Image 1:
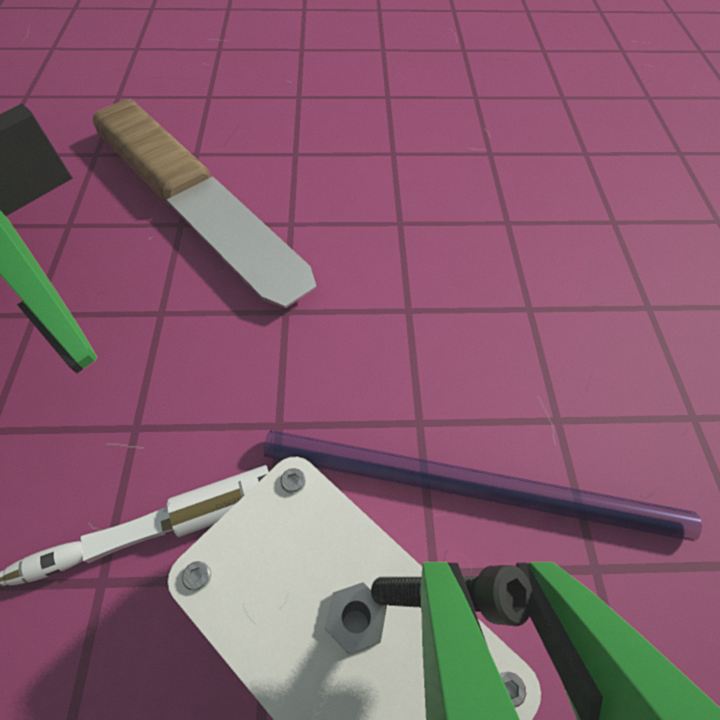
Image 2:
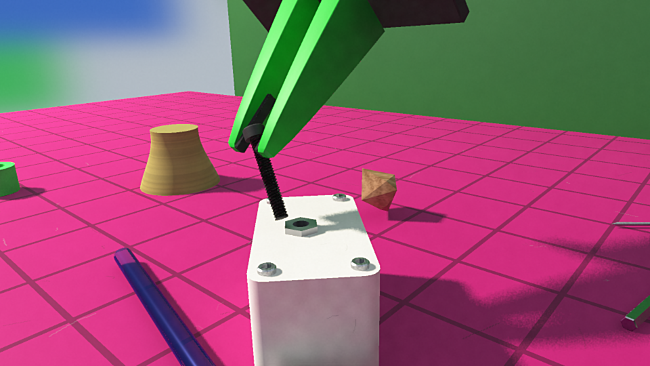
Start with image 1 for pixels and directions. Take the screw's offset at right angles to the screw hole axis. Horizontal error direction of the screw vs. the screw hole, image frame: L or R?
R
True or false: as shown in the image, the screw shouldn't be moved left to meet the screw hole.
False
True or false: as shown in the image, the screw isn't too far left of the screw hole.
True
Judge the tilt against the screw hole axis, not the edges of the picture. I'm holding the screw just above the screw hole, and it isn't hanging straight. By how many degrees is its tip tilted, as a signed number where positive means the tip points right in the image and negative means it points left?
-31°
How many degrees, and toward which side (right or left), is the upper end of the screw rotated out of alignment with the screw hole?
31° to the right
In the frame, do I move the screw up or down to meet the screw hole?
down
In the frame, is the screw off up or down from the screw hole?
up
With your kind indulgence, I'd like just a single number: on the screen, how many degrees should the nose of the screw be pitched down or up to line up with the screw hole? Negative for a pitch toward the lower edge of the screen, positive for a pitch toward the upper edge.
-7°
